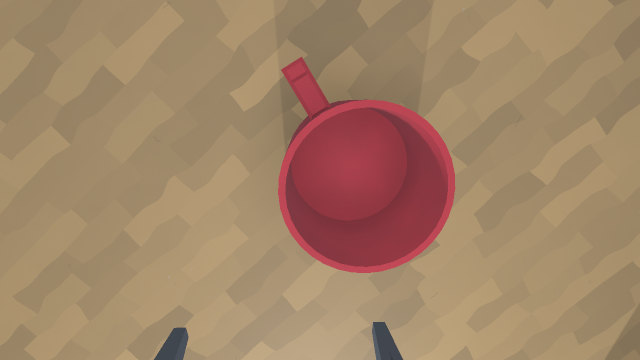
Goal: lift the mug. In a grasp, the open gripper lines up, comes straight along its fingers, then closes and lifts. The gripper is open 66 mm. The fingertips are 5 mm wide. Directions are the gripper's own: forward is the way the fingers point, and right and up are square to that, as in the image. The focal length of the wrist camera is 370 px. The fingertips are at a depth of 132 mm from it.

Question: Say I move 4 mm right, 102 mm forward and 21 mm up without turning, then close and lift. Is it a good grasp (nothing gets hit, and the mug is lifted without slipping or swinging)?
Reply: Yes.
